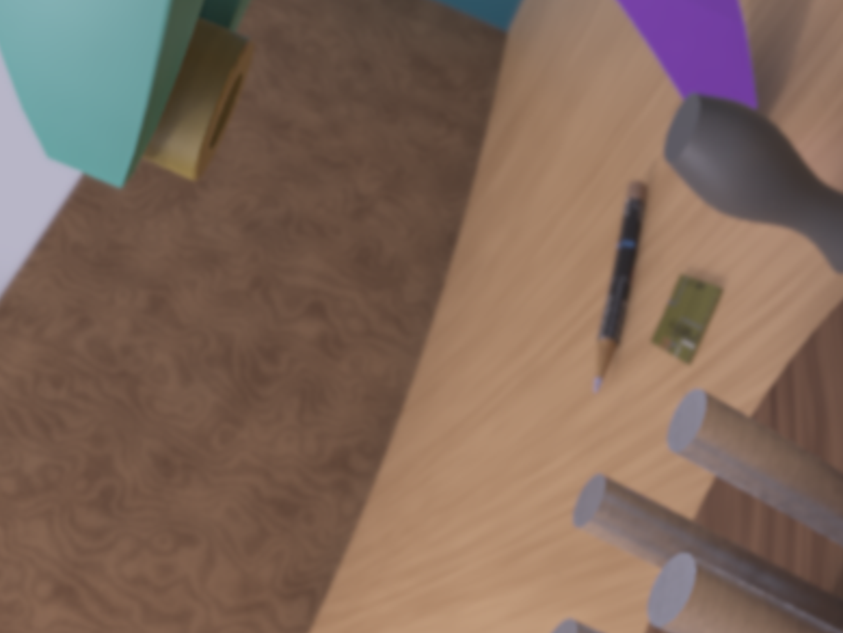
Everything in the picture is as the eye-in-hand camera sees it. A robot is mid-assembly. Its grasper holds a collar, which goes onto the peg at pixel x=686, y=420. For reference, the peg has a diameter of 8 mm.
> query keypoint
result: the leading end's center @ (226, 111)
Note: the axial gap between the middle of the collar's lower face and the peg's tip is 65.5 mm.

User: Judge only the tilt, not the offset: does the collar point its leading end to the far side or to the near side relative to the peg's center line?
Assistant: far side
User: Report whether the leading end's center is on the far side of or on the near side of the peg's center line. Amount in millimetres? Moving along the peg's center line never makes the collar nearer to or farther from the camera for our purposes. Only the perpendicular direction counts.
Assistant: 0 mm
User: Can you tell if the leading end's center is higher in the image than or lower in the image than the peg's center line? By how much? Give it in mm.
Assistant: higher, 9 mm
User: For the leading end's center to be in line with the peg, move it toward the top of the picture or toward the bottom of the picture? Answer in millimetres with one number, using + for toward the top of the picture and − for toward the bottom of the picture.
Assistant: -9
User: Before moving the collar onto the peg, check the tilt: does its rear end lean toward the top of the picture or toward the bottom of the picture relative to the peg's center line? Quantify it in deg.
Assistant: up, 1°
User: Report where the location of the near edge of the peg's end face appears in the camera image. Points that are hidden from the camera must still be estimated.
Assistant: (699, 429)
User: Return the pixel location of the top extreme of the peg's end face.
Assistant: (701, 389)
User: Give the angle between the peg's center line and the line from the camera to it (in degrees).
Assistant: 62°
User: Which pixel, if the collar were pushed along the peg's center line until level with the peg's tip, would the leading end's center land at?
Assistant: (720, 350)
